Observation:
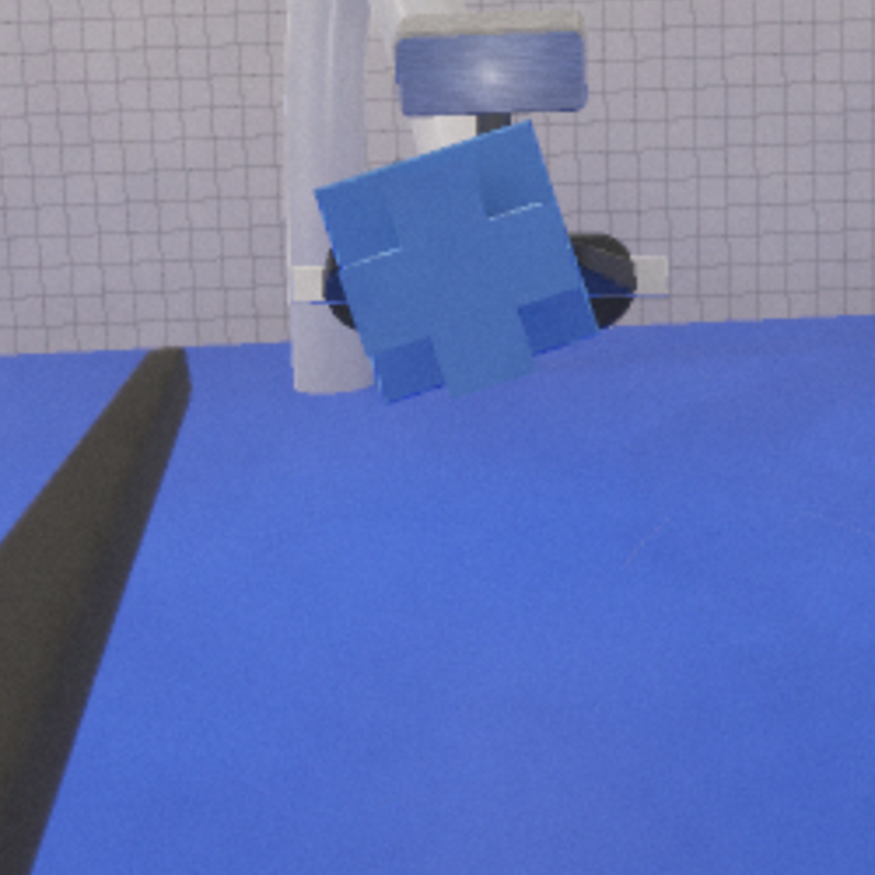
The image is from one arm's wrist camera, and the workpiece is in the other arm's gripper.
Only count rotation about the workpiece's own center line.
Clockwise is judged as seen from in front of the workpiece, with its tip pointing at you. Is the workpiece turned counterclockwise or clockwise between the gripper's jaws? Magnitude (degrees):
16.7° counterclockwise
